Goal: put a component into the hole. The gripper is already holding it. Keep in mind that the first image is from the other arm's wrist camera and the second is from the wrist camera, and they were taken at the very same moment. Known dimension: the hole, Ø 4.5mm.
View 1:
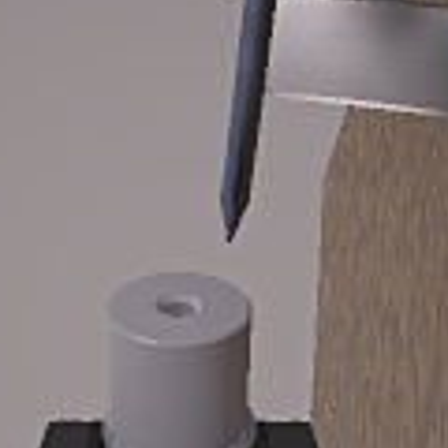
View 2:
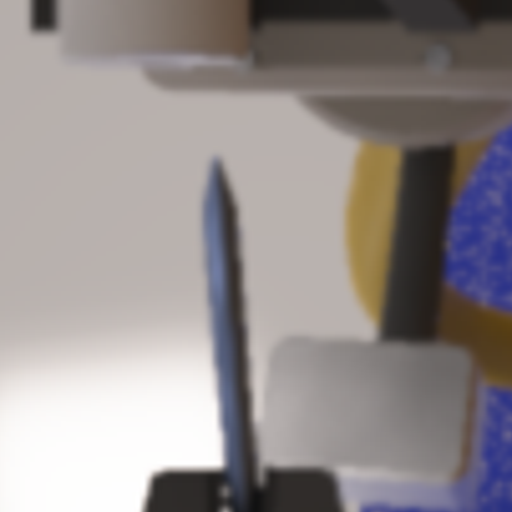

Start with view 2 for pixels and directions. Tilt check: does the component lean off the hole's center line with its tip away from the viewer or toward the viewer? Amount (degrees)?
6.4° away
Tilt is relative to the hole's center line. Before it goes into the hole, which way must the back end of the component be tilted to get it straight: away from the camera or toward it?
The back end must be tilted 6.4° away from the camera.
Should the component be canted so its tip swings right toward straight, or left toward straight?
Right
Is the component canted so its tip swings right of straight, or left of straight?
Left
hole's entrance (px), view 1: (178, 304)
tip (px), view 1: (228, 242)
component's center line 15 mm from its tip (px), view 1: (243, 127)
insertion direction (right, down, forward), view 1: [0.00, 0.85, 0.53]
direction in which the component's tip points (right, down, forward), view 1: [-0.11, 0.88, 0.46]
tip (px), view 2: (215, 155)
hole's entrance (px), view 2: (153, 61)
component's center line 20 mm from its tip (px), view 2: (230, 346)
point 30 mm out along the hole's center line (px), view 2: (155, 345)
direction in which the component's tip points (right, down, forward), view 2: [-0.07, -0.99, -0.11]
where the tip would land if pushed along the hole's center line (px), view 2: (215, 61)
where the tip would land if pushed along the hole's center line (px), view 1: (226, 310)
